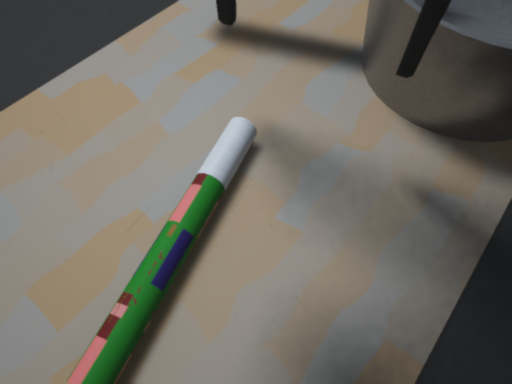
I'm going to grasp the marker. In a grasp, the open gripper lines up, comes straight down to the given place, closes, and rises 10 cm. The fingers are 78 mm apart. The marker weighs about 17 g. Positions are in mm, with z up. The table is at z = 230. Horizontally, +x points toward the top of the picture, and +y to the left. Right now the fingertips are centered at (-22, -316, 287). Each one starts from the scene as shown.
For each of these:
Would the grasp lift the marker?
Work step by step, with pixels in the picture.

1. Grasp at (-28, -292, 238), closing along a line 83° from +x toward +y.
Open fingertips: (186, 120) and (327, 135)
Their height above the table: 8 mm
Way in: clear.
The fingers overlap it by 8 mm from their tips.
They meet a corner or a slope.
That's too steep for friction to hold.
Answer: No.

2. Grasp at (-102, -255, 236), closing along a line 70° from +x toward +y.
Open fingertips: (98, 226) and (255, 283)
Their height above the table: 6 mm
Way in: clear.
The fingers overlap it by 10 mm from their tips.
Width at the pads: 15 mm
Once gripped, the pads press on it head-on.
Weight: about 17 g
Center of mass: (180, 232), 10 mm horizontally from the middle of where it's gripped
The pads can hold that.
Answer: Yes.

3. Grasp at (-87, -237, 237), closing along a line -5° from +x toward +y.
Open fingertips: (114, 307) and (156, 157)
Their height above the table: 7 mm
Way in: a finger hits the marker at (112, 315).
Answer: No.

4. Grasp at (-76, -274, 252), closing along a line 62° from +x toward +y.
Open fingertips: (146, 155) and (296, 224)
Their height above the table: 22 mm
Way in: clear.
Between the pads: nothing. They close 6 mm short of it.
Answer: No.

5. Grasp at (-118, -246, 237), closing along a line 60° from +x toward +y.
Open fingertips: (80, 245) and (226, 336)
Their height above the table: 7 mm
Way in: clear.
The fingers overlap it by 9 mm from their tips.
Width at the pads: 16 mm
Once gripped, the pads press on it about 5° from head-on.
Weight: about 17 g
Center of mass: (180, 232), 28 mm horizontally from the middle of where it's gripped
The pads can hold that.
Answer: Yes.

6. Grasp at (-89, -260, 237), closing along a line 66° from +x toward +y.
Open fingertips: (117, 197) and (264, 261)
Their height above the table: 7 mm
Way in: clear.
The fingers overlap it by 9 mm from their tips.
Width at the pads: 15 mm
Once gripped, the pads press on it head-on.
Weight: about 17 g
Center of mass: (180, 232), 4 mm horizontally from the middle of where it's gripped
The pads can hold that.
Answer: Yes.
